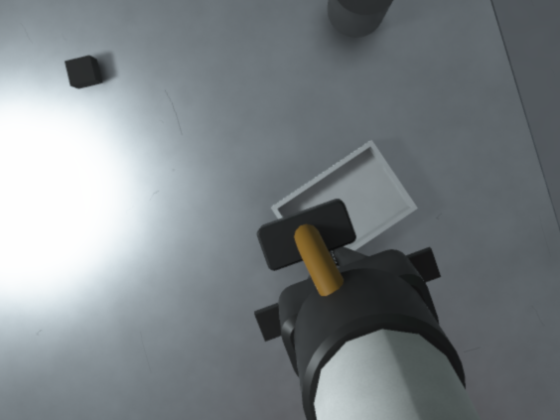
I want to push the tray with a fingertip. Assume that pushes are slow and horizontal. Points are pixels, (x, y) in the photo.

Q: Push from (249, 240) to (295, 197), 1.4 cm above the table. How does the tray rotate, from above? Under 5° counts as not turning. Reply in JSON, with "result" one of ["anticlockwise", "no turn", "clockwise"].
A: {"result": "clockwise"}
